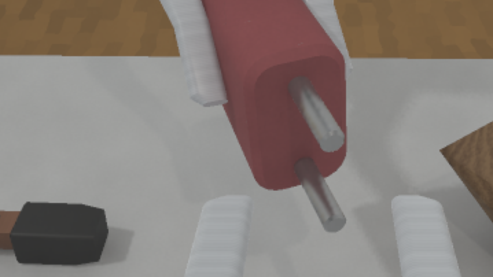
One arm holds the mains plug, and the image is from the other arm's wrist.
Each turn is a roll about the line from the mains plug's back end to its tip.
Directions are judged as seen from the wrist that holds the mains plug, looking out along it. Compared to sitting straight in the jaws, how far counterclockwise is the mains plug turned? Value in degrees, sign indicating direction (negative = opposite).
-4
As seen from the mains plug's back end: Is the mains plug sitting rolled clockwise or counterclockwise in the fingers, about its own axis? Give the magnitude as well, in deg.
4° clockwise
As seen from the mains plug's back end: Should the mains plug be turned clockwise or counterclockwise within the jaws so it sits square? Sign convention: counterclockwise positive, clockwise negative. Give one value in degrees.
4
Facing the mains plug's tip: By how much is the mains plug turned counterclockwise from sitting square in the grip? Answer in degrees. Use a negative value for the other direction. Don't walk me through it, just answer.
4
